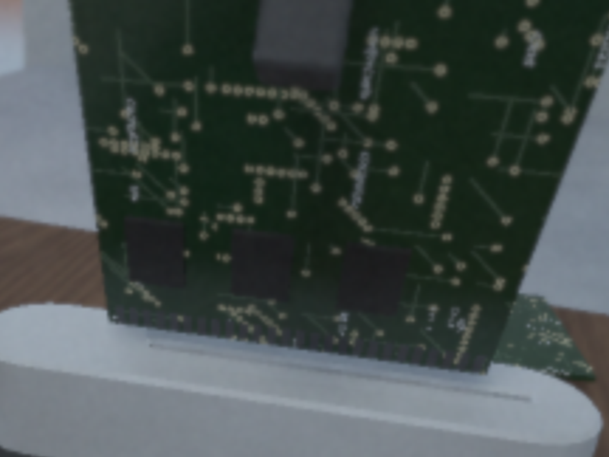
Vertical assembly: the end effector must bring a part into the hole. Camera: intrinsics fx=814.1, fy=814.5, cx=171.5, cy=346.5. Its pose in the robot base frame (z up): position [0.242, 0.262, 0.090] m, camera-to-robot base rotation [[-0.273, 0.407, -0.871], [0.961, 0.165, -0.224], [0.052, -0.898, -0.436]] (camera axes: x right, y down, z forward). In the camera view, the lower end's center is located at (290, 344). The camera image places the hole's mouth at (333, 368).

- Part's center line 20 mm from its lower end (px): (302, 236)
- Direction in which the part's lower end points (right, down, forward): [0.03, 0.68, 0.74]
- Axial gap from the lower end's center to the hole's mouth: 2.7 mm
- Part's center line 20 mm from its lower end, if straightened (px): (308, 208)
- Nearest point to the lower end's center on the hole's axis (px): (336, 351)
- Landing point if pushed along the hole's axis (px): (288, 362)

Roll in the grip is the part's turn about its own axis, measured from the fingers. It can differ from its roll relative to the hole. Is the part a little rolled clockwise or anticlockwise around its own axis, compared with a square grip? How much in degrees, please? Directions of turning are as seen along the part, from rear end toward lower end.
0 degrees

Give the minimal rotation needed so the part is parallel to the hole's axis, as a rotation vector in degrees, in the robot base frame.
[1, -22, 0]

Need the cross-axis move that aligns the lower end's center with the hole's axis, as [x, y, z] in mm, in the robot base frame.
[-0.3, 6.4, 0.0]

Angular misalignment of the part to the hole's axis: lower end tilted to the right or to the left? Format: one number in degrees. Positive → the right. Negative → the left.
0

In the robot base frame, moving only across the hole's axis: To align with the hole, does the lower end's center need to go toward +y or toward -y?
+y

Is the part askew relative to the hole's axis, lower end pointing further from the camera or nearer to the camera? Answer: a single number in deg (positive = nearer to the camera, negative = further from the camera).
-22

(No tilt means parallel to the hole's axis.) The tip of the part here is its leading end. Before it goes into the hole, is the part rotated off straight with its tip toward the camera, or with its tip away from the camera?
It's rotated with its tip away from the camera.

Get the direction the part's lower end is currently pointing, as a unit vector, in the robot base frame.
[-0.37, -0.02, -0.93]
